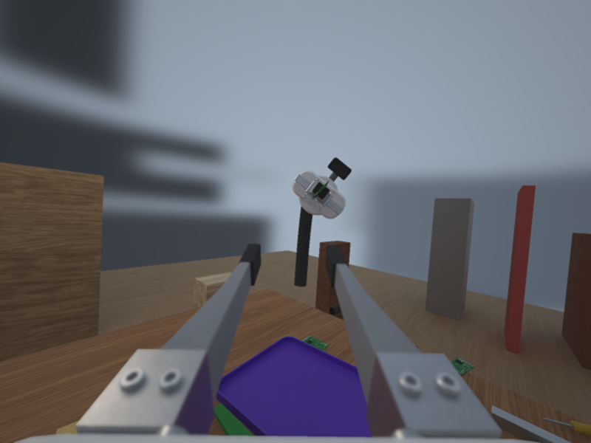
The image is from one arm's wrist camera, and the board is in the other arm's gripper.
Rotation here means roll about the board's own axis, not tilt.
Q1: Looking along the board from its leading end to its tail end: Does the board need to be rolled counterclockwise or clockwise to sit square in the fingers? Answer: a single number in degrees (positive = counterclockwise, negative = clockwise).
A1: 6
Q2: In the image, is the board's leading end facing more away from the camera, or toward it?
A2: toward
